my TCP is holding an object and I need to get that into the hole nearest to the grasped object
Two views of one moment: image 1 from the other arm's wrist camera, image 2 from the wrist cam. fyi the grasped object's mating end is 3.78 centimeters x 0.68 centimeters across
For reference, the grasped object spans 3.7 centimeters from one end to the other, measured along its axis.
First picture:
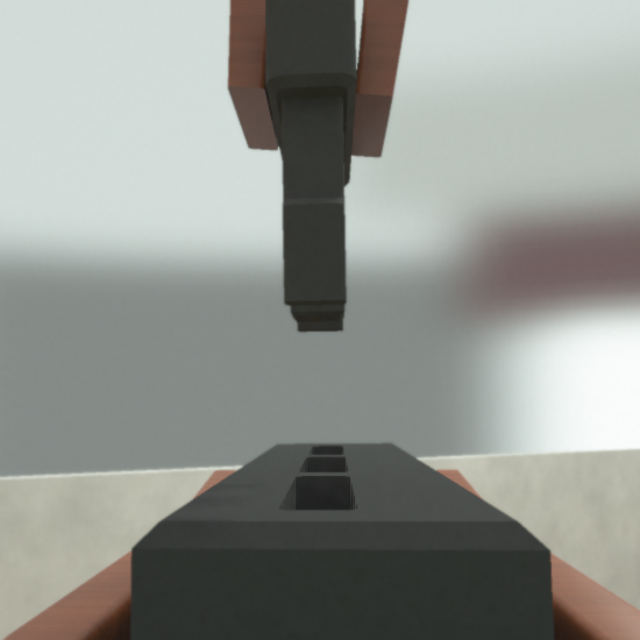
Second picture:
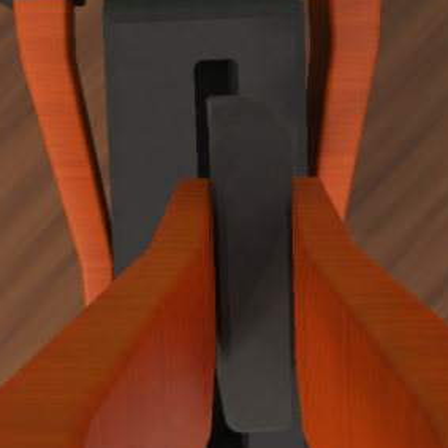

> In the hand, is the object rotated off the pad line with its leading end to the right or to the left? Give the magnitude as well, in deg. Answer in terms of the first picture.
6° right
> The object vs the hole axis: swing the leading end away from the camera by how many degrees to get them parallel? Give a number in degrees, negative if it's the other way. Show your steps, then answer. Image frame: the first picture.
If it were straight, the object would be seen about 97° from end-on
It's seen about 97° from end-on
Its tail end leans 97 - 97 = 0°
Answer: 0
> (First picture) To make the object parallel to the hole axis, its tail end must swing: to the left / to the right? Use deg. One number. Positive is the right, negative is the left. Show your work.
Leading end at (318, 318)
30 mm back along its center line: (314, 94)
If it were straight, that would be at (314, 94)
The difference has a component of 0.0 px to the left
At about 7.56 px/mm, that's 0.0 / 7.56 = 0.0 mm
Its tail end leans asin(0.0 / 30) = 0° that way
Answer: 0
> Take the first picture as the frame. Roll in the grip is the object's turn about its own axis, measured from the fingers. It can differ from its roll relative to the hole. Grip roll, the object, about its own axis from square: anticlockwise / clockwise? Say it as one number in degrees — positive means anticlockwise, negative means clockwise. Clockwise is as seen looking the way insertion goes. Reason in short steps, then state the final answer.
Across its leading end, its midline runs from (292, 319) to (344, 318)
Square in the fingers, that would run from (292, 319) to (344, 318)
So it's rolled about 0°
Answer: 0
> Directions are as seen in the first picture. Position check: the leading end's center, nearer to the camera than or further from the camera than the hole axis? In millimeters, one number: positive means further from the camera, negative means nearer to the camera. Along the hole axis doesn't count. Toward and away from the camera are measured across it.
-0.5
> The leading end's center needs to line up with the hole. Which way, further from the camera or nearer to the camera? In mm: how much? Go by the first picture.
0.5 mm further
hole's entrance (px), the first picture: (320, 489)
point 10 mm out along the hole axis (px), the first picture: (319, 411)
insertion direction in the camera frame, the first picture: [0.01, 1.00, -0.08]
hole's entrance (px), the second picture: (219, 163)
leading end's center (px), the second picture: (230, 196)
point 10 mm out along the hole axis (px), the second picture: (224, 178)
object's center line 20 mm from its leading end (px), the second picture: (244, 238)
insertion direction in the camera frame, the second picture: [-0.04, -0.12, 0.99]
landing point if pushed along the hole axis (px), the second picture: (218, 160)
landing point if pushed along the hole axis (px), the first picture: (320, 490)
